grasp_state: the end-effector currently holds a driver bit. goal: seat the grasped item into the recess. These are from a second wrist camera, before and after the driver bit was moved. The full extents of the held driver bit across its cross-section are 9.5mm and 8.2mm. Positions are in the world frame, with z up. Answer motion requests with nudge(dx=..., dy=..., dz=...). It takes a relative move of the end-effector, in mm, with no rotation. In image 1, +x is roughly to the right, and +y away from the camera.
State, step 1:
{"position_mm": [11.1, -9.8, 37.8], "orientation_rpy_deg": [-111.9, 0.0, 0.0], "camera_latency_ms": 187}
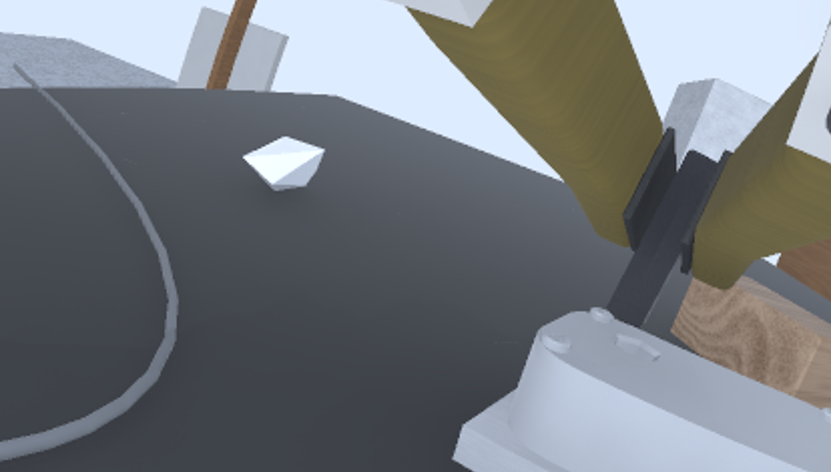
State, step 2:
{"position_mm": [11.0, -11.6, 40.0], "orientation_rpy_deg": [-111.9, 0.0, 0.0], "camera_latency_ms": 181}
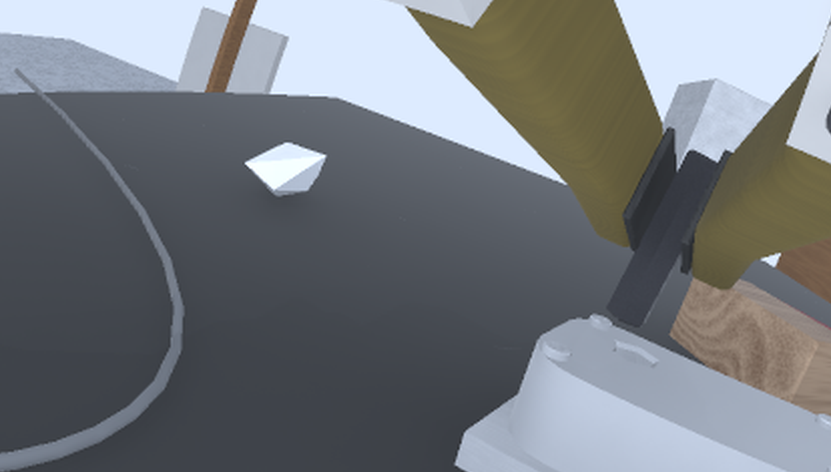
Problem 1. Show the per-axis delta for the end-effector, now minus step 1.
[-0.1, -1.8, 2.2]
